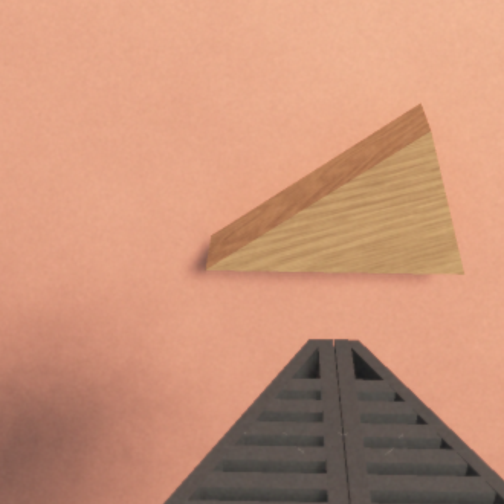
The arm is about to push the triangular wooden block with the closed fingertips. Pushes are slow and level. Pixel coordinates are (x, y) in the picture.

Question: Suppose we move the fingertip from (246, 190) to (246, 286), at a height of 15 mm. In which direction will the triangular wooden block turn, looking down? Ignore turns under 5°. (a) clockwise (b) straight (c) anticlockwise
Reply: c
